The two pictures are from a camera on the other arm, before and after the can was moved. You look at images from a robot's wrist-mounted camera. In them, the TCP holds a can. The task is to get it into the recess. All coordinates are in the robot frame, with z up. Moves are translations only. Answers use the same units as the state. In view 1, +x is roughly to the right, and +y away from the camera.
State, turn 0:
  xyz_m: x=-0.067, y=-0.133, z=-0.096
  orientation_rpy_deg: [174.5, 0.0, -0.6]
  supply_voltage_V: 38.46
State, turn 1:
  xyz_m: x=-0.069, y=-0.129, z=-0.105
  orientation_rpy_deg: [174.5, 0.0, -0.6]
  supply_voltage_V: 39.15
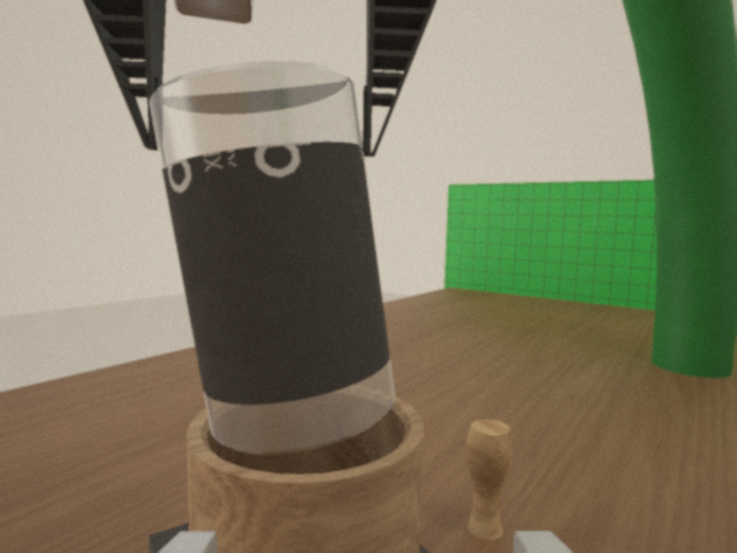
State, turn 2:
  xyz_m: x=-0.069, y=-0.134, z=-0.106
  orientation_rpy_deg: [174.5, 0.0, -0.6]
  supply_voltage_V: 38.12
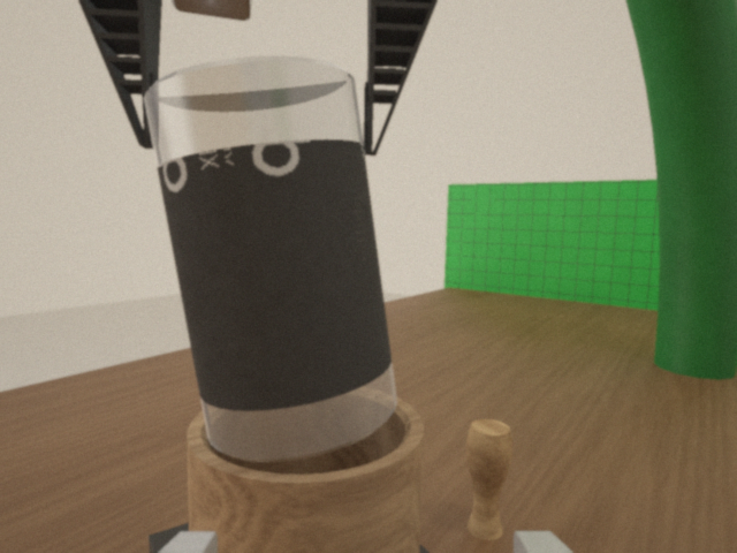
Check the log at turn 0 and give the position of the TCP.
x=-0.067, y=-0.133, z=-0.096
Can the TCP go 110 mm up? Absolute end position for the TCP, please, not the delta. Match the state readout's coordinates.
x=-0.069, y=-0.134, z=0.004
